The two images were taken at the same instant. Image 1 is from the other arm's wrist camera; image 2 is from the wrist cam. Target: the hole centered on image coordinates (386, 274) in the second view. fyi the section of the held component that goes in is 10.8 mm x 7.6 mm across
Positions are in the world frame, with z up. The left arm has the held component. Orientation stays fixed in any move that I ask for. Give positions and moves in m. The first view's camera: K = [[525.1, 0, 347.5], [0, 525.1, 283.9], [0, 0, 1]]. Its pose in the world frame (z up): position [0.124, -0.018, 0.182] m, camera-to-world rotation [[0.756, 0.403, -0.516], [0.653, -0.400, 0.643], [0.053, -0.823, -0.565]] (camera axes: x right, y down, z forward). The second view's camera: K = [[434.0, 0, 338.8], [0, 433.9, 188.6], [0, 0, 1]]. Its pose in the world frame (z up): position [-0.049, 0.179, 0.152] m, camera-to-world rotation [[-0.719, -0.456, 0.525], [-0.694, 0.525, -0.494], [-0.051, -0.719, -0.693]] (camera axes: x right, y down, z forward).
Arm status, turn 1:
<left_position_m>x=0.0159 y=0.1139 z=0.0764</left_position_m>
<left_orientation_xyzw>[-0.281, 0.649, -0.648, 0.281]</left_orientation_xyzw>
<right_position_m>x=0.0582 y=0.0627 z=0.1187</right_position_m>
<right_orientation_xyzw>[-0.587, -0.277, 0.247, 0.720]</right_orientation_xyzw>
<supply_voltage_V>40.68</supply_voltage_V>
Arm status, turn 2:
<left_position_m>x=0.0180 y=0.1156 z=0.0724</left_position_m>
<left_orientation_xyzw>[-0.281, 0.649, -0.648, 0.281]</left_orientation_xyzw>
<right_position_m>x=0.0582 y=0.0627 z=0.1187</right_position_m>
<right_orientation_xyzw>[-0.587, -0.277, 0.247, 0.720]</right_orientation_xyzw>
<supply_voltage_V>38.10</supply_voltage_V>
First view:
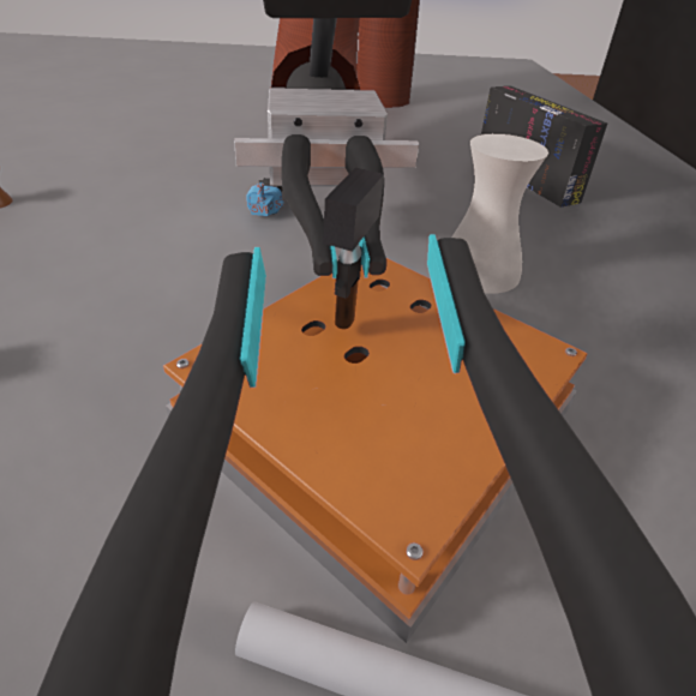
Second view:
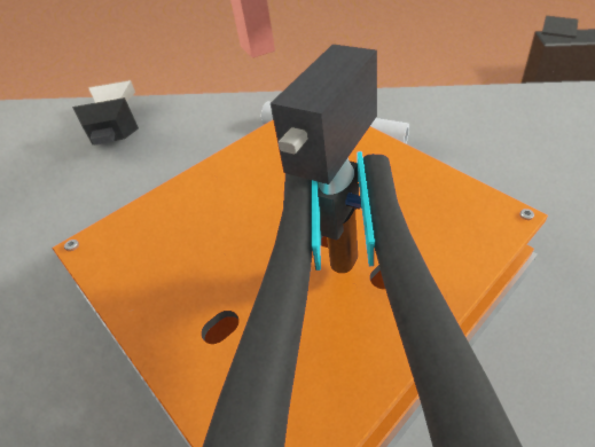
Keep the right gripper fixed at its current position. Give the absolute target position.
x=0.0582 y=0.0627 z=0.1187
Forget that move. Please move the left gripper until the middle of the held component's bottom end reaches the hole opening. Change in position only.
x=-0.0110 y=-0.0078 z=-0.0053
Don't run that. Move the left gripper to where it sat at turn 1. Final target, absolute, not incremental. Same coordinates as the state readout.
x=0.0159 y=0.1139 z=0.0764
